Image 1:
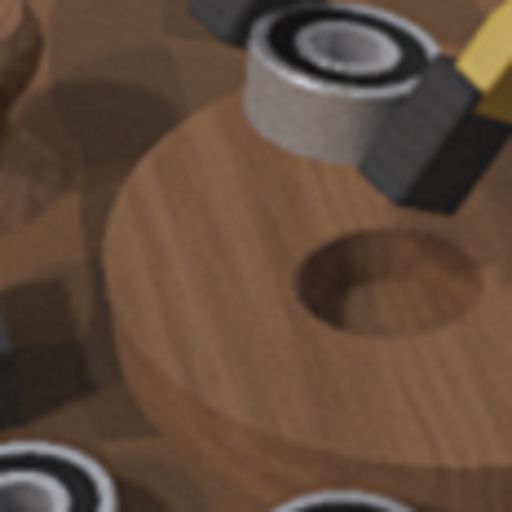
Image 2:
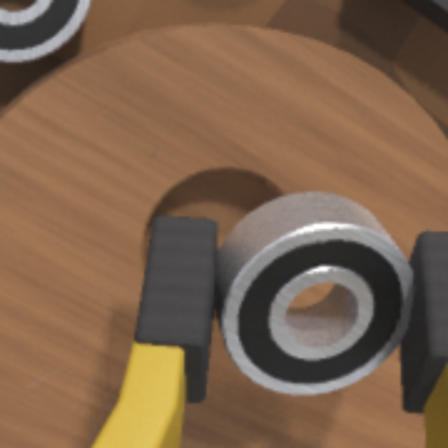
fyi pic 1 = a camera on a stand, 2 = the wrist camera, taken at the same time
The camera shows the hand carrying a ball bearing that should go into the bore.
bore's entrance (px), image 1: (389, 278)
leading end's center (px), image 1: (338, 115)
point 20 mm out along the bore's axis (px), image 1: (385, 156)
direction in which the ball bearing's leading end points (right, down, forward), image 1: [-0.18, 0.73, 0.65]
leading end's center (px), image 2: (302, 277)
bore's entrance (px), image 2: (222, 247)
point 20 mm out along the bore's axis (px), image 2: (255, 290)
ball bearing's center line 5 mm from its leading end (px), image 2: (312, 296)
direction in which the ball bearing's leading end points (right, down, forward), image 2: [-0.12, -0.29, 0.95]
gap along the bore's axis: 25.6 mm
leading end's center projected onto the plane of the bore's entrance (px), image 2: (252, 225)
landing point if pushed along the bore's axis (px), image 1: (346, 275)
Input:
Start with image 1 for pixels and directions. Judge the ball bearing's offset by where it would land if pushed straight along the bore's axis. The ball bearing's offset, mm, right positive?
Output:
-5.9 mm
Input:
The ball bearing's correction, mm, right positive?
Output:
5.9 mm
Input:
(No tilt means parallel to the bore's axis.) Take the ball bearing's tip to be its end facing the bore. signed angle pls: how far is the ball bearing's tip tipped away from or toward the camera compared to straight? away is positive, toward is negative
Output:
-4°
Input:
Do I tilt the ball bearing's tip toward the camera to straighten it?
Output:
No.
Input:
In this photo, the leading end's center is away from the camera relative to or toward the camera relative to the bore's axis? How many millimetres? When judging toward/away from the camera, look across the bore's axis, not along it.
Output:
1.1 mm away
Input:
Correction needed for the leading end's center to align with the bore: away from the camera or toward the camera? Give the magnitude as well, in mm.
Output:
1.1 mm toward
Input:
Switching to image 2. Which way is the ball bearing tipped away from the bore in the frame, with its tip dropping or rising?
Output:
rising
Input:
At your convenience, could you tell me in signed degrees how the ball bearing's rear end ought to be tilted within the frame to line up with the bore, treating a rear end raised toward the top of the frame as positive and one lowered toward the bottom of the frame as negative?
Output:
+9°
